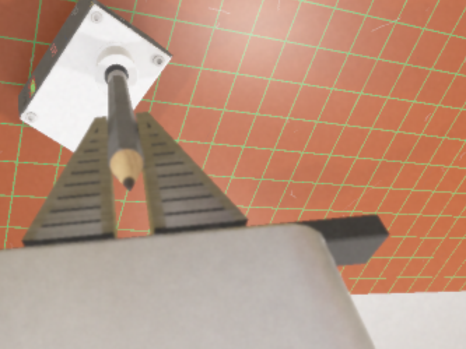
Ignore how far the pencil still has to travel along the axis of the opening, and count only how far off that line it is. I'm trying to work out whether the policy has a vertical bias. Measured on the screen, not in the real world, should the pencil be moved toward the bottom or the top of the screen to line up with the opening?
Top
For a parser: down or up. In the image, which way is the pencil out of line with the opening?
down
